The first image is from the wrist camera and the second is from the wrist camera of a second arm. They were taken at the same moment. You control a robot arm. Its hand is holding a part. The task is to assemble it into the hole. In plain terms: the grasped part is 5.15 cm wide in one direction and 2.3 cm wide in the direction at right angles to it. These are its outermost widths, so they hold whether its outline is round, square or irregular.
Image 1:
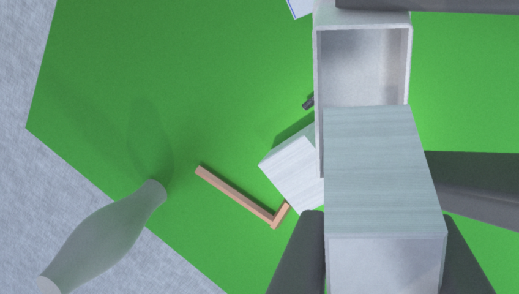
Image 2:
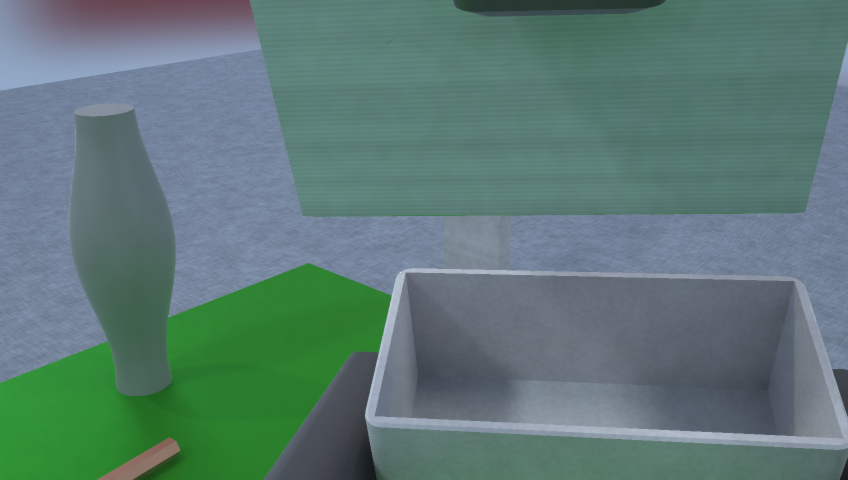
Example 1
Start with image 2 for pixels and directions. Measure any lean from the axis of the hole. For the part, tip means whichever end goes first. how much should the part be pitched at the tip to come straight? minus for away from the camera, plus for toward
+3°
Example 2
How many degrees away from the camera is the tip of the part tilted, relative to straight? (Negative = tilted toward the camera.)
3°
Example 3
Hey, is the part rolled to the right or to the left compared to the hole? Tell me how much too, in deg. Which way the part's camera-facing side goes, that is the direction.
Right, 1 deg
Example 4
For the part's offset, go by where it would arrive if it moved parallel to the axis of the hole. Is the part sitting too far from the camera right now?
No
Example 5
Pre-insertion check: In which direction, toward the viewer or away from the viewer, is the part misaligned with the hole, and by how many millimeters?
Toward the viewer, 1.4 mm
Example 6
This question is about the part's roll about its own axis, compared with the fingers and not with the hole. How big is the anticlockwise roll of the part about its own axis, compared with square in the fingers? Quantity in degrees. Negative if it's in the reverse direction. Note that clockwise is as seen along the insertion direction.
+1
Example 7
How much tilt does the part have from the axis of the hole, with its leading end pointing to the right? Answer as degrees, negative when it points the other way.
+1
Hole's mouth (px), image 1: (360, 110)
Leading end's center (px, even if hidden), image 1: (364, 181)
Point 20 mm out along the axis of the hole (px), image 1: (360, 140)
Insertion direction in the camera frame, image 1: [0.15, -0.53, 0.84]
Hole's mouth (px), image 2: (596, 344)
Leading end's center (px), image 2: (543, 155)
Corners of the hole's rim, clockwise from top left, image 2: (405, 272), (794, 281), (843, 438), (374, 416)
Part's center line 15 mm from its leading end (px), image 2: (543, 37)
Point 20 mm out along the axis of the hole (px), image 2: (603, 229)
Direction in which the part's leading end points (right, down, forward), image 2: [0.10, 0.75, 0.66]
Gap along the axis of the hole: 31.4 mm
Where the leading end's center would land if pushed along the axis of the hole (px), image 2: (542, 348)
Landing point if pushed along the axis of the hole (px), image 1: (363, 128)
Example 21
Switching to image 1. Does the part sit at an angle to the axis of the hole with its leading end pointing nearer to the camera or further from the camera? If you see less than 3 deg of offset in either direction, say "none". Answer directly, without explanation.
none
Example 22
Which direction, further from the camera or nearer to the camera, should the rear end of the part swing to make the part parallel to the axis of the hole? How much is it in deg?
Nearer, 1 deg
